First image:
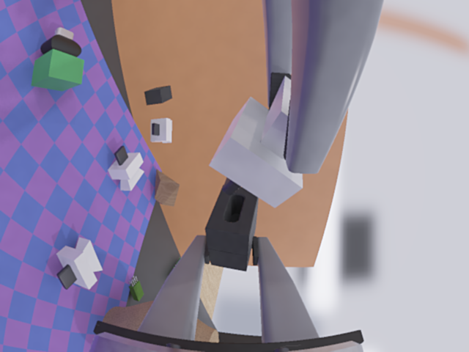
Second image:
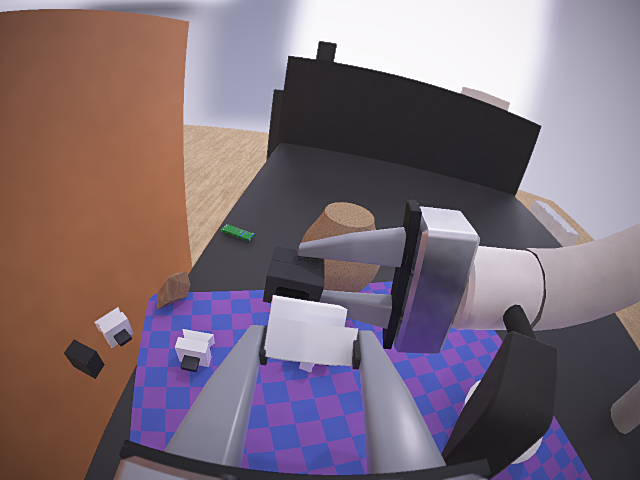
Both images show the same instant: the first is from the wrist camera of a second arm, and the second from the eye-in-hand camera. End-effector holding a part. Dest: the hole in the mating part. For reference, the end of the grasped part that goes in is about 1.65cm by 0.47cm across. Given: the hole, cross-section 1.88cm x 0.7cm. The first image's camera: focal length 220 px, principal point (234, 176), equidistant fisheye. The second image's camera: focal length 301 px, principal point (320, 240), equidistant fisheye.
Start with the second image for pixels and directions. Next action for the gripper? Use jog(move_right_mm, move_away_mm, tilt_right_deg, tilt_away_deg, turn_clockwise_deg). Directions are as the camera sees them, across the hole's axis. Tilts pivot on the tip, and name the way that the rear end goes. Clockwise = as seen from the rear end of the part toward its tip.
jog(-5.0, -0.6, -7, 34, 1)

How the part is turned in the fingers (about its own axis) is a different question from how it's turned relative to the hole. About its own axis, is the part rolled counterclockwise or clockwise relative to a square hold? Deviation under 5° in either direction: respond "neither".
clockwise
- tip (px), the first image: (231, 180)
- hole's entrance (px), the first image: (234, 206)
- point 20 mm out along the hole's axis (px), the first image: (234, 172)
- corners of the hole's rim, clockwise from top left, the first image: (231, 193), (245, 195), (237, 222), (222, 220)
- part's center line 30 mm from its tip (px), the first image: (279, 129)
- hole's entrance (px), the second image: (292, 294)
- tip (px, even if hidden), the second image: (298, 321)
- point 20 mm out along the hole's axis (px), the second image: (288, 319)
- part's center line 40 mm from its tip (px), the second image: (310, 341)
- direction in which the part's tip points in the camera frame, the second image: [-0.18, 0.07, 0.98]
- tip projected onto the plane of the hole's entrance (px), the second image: (301, 296)
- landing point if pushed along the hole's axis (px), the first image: (231, 214)
